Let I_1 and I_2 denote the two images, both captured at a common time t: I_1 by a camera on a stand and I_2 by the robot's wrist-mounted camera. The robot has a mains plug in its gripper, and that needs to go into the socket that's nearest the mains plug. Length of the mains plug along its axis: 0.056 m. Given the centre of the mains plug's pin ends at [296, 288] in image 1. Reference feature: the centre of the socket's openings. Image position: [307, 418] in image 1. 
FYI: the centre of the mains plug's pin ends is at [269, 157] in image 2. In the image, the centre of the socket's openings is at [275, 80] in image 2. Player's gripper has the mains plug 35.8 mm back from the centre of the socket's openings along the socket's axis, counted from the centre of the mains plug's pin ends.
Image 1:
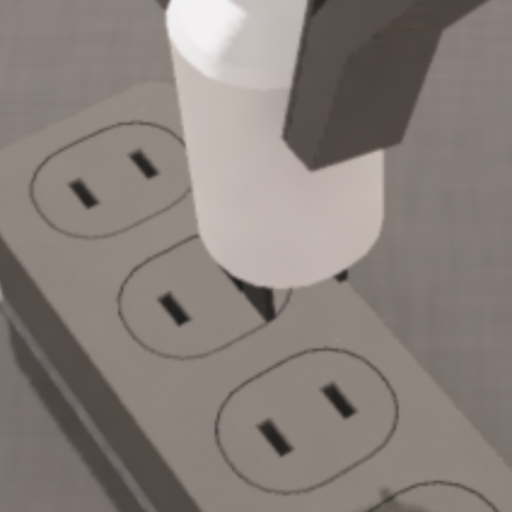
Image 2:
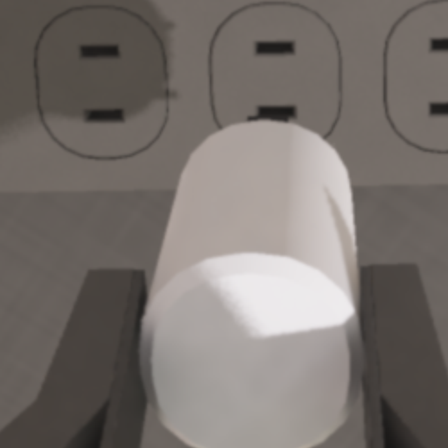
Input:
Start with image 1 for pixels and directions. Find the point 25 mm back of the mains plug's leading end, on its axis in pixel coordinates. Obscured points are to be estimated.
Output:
[287, 177]
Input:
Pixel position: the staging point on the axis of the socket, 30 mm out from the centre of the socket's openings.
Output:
[298, 312]
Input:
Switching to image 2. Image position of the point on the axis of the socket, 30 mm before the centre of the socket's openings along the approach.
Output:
[269, 142]
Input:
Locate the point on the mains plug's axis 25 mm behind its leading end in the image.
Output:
[262, 231]
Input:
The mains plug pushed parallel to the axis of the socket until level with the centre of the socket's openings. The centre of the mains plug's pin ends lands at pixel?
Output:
[276, 80]
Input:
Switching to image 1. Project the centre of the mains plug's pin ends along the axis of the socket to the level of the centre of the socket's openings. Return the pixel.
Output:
[306, 418]
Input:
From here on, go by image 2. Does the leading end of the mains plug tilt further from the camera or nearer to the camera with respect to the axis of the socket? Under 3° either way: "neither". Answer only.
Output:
neither
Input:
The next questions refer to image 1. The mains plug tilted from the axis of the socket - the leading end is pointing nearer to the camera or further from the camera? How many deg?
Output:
0°
